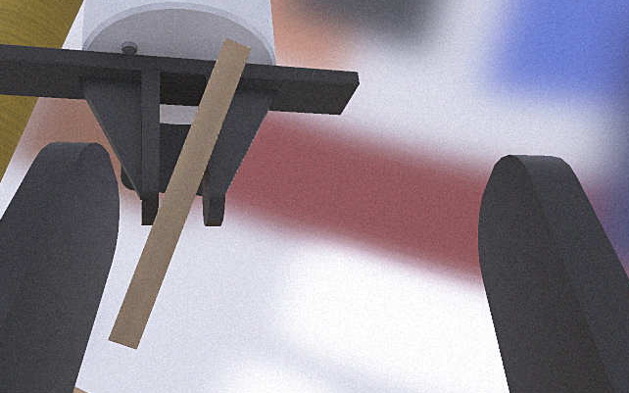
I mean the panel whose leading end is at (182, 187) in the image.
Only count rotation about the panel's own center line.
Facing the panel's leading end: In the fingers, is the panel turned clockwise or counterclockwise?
Clockwise

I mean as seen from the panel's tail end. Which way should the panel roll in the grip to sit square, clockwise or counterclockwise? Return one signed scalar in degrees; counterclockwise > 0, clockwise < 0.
-20

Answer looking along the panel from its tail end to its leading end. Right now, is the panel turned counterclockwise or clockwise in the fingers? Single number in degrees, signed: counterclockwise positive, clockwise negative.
+20

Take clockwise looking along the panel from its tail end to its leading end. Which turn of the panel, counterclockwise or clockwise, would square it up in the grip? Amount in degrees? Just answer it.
Clockwise, 20 degrees
